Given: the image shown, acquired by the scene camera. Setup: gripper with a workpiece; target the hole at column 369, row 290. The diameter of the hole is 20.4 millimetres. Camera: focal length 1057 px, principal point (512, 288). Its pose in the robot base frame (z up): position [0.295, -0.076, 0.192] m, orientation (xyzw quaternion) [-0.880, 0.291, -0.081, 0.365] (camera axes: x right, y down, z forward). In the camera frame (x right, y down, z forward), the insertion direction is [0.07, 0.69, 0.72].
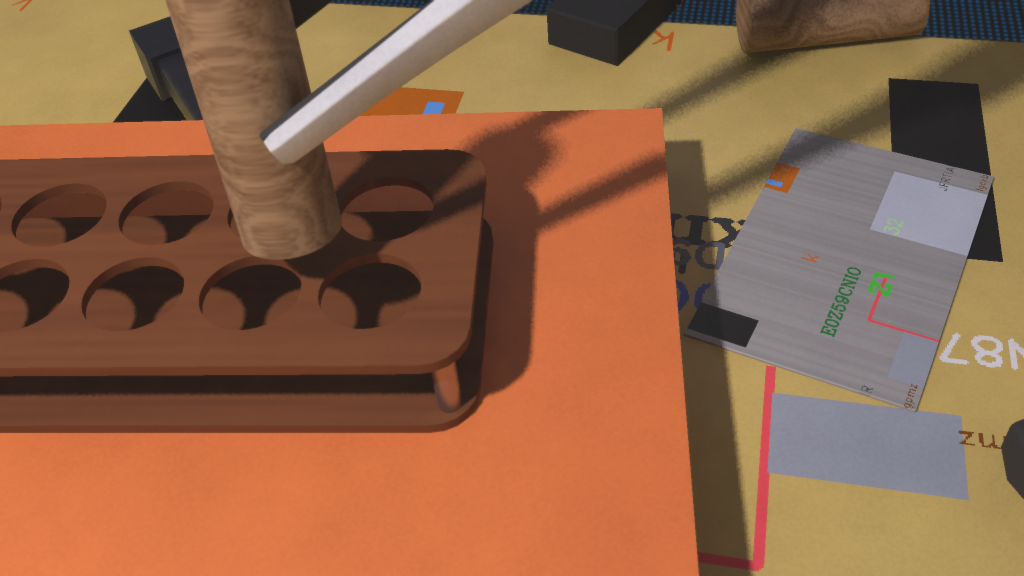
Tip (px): (291, 229)
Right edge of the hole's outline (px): (419, 276)
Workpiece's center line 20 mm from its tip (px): (267, 140)
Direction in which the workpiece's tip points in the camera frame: [0.10, 0.78, 0.61]
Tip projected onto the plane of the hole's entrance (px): (303, 267)
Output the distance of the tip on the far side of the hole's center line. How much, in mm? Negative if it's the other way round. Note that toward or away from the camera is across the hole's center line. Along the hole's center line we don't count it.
11.2
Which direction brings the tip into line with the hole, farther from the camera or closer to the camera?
Closer
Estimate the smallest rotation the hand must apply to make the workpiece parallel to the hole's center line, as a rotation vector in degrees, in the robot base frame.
[8, -3, 0]
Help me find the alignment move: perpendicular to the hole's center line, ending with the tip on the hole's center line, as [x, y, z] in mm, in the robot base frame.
[7.5, -14.2, 0.0]
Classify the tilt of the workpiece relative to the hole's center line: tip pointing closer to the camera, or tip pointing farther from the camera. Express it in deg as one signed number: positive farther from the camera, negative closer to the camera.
-8.3
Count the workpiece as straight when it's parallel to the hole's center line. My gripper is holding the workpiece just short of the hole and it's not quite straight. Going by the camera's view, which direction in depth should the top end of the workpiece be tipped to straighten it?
Toward the camera
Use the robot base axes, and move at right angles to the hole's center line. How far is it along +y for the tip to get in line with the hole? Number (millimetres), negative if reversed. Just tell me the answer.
-14.2
